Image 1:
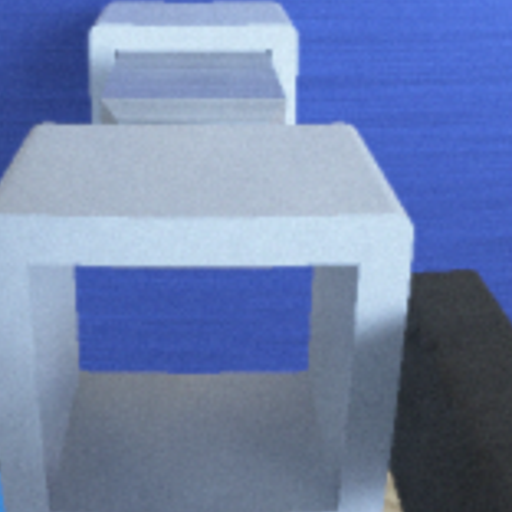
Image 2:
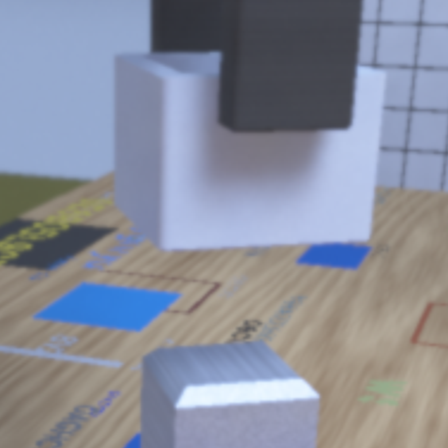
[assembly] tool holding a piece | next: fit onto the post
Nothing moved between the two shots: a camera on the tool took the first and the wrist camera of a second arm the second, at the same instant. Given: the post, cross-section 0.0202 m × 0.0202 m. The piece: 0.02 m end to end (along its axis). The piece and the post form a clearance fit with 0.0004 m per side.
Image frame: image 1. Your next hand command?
It's lined up and straight, so guide it straight on.
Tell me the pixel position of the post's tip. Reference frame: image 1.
(193, 192)
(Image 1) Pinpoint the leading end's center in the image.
(193, 273)
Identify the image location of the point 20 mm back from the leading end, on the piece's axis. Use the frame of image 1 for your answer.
(193, 400)
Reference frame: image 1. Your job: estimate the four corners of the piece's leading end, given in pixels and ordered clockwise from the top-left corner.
(28, 122), (358, 122), (341, 398), (46, 398)
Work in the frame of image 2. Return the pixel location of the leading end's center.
(234, 221)
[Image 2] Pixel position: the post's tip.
(227, 362)
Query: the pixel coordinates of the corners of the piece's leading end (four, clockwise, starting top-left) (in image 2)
(112, 203), (296, 196), (372, 242), (158, 252)
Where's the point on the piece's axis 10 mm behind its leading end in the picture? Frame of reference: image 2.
(238, 146)
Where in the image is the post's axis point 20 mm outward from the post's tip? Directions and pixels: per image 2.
(234, 223)
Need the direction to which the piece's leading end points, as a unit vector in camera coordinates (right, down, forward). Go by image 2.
[-0.01, 0.91, 0.42]
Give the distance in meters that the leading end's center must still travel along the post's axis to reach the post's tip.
0.020 m
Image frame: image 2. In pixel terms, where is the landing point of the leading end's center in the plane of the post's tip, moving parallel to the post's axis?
(227, 362)
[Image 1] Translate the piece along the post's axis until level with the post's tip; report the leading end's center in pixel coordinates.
(193, 192)
